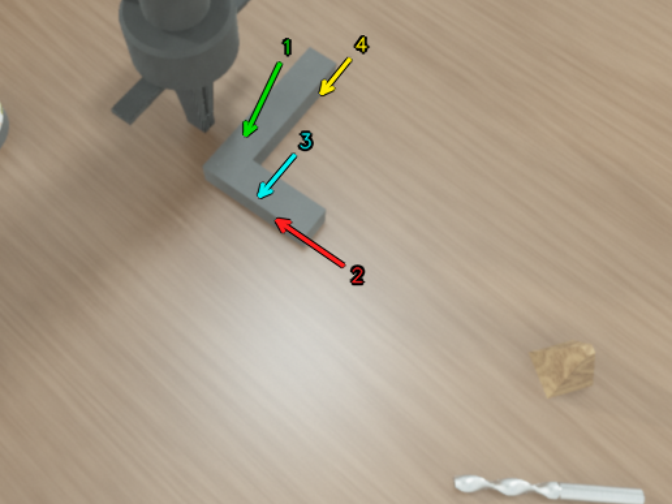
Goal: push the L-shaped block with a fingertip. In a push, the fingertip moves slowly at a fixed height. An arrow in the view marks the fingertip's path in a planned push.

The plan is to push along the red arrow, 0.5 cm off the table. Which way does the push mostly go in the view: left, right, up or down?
left

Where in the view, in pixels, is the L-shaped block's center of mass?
[273, 147]

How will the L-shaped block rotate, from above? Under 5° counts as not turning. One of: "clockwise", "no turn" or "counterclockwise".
clockwise
